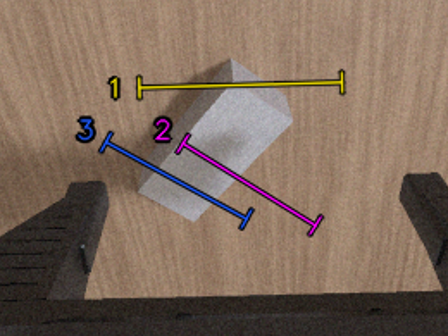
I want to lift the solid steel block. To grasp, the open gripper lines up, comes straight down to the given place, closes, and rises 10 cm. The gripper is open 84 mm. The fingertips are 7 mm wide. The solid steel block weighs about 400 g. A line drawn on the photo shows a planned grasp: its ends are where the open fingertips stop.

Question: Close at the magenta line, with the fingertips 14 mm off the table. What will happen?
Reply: A finger hits the solid steel block on the way in.
